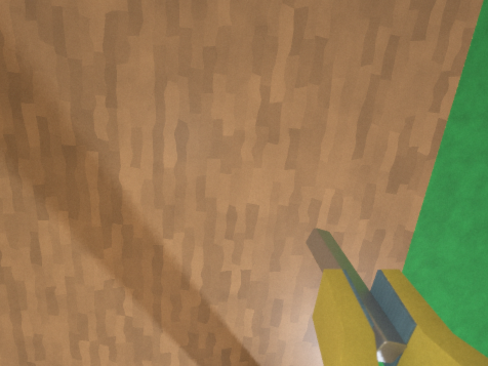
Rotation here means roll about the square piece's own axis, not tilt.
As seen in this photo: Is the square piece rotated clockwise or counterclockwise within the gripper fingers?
Clockwise
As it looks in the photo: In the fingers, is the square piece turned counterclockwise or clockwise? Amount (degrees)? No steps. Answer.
18.7° clockwise
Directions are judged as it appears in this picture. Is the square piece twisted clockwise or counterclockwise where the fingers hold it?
Clockwise
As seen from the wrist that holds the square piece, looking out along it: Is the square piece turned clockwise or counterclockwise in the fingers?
Clockwise
